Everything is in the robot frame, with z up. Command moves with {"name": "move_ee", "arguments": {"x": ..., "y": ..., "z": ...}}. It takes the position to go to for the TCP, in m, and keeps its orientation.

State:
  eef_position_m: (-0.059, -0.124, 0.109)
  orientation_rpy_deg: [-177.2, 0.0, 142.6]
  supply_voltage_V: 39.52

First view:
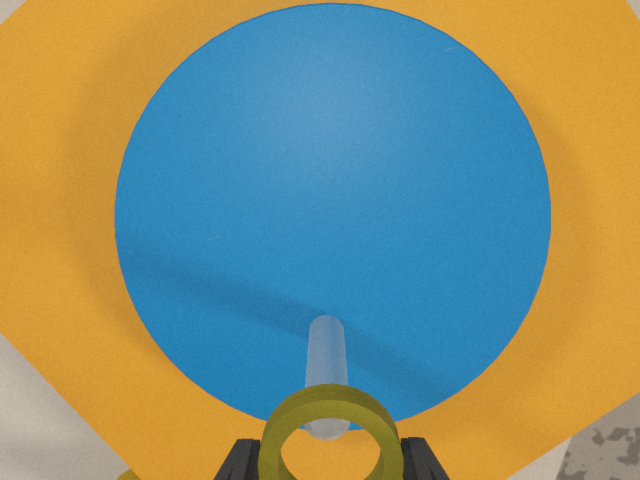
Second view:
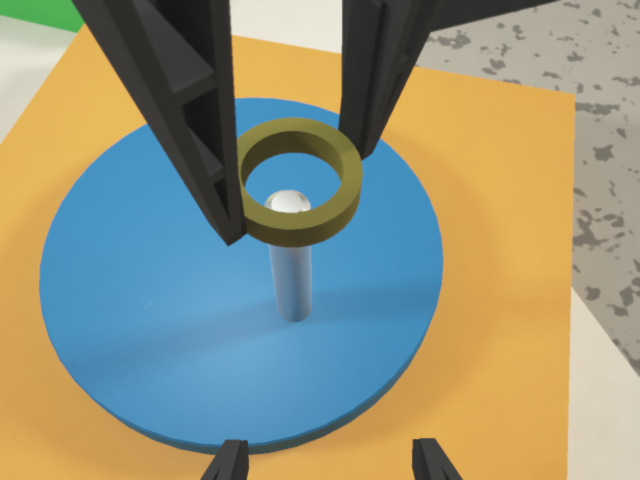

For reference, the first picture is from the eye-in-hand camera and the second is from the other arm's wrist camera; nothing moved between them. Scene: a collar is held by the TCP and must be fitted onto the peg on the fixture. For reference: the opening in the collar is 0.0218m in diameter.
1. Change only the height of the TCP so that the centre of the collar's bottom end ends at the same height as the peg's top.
{"name": "move_ee", "arguments": {"x": -0.059, "y": -0.124, "z": 0.103}}
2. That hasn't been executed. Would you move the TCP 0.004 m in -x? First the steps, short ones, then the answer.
Now at (-0.059, -0.124, 0.109)
Move by (-0.004, 0.000, 0.000)
x: -0.059 - 0.004 = -0.063
y: -0.124 + 0.000 = -0.124
z: 0.109 + 0.000 = 0.109
Final answer: {"name": "move_ee", "arguments": {"x": -0.063, "y": -0.124, "z": 0.109}}
